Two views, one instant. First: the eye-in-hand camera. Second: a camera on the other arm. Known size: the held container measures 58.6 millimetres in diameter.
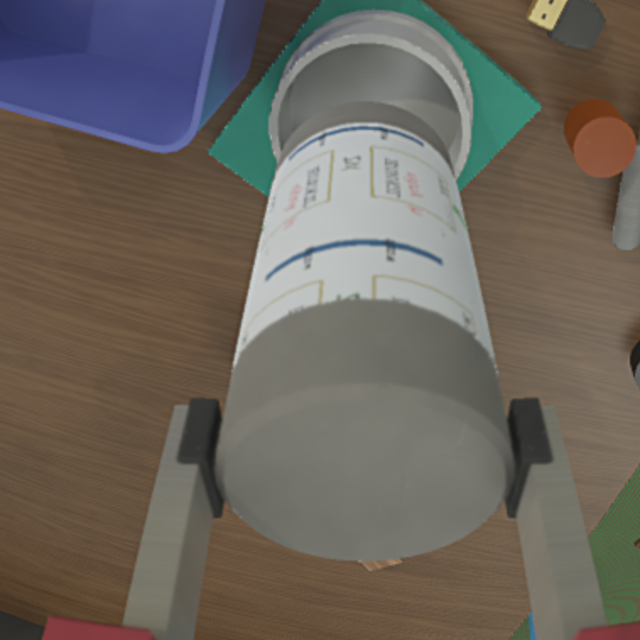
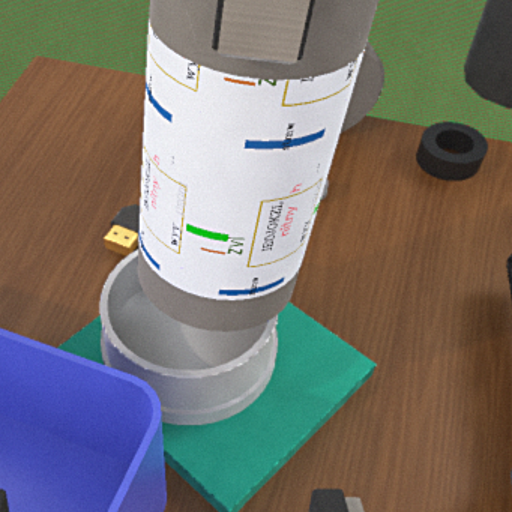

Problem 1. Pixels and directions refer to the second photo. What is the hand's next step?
Tilt the held container's rear end 5° left and 5° to the near side, pivoting on its leading end. Shift the held container 10.0 mm left. Then push it straight in.
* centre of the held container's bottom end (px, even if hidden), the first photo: x=364, y=180
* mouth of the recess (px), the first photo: x=369, y=133
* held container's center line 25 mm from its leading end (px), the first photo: x=364, y=221
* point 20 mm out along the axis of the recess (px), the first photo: x=364, y=155
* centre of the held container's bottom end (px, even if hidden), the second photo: x=215, y=274
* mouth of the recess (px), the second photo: x=188, y=301
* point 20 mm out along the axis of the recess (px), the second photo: x=188, y=268
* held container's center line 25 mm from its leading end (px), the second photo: x=223, y=224
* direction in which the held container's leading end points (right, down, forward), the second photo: [-0.06, 0.66, 0.75]
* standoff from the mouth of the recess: 17.4 mm
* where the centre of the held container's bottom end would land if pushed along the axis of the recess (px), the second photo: x=213, y=303
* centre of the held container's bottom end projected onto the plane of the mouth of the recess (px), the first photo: x=368, y=160

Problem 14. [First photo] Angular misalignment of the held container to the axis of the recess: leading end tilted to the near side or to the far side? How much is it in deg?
4° to the near side

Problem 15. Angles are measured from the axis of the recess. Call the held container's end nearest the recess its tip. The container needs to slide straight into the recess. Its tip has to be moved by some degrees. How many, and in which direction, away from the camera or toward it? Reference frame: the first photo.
4 degrees, away from the camera.

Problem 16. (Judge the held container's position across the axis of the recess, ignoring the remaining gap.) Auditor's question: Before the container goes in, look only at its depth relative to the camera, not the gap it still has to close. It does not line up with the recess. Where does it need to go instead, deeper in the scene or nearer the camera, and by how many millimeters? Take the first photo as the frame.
Nearer the camera, 9.9 mm

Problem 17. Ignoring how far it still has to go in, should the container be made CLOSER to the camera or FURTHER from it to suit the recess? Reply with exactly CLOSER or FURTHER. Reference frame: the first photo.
CLOSER
